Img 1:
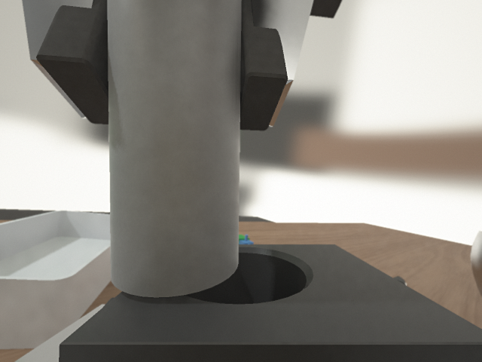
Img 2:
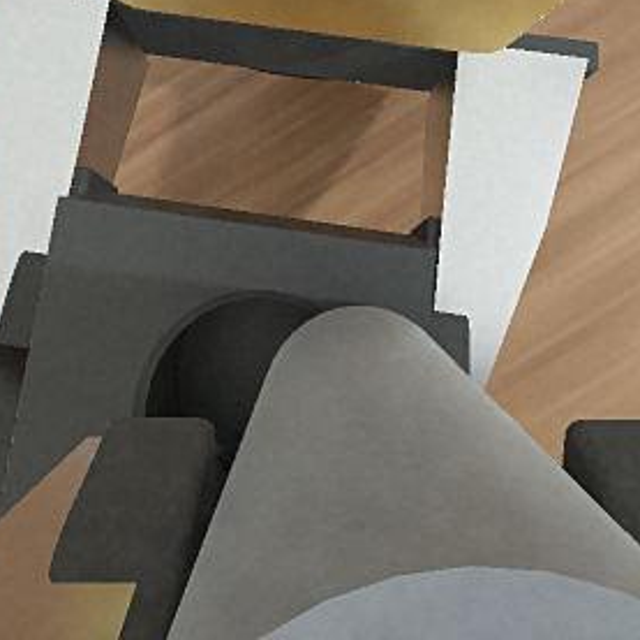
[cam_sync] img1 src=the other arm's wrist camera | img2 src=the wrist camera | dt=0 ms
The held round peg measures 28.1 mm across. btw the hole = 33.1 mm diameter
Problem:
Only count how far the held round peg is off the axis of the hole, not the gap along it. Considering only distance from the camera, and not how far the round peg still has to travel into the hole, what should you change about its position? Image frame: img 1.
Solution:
Move it farther from the camera
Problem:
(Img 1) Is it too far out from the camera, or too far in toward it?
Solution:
Too far in toward the camera, 1.9 mm.
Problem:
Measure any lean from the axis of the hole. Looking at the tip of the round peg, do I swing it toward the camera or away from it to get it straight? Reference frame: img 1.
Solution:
Toward
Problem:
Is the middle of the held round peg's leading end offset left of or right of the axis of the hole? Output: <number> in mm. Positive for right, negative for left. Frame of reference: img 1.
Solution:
-14.8
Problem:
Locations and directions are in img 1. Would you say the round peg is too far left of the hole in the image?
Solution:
Yes
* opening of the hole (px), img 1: (239, 265)
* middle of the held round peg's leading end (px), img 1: (179, 262)
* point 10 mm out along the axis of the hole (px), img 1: (239, 227)
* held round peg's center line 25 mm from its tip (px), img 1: (179, 157)
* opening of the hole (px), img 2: (256, 420)
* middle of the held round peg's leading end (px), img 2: (360, 411)
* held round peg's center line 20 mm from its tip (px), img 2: (371, 462)
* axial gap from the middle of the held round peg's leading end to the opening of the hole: 2.2 mm
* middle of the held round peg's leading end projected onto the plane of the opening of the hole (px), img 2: (359, 405)
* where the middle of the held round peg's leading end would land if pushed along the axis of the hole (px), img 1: (179, 272)
